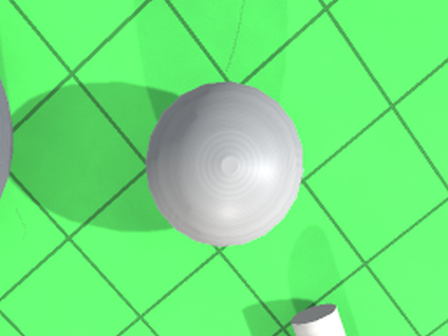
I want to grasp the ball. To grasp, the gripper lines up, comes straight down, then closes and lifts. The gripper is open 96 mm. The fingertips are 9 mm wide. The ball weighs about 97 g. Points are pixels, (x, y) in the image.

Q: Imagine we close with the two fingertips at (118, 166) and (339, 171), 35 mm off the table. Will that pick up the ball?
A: Yes.
